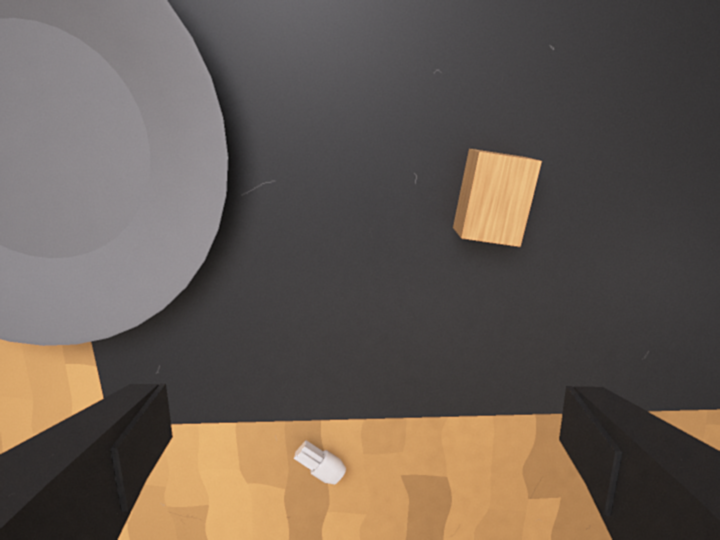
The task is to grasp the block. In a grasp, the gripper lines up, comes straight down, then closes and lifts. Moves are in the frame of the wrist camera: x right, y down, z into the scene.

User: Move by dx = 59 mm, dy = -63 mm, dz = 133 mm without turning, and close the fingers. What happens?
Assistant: It's held firmly, and lifts cleanly.
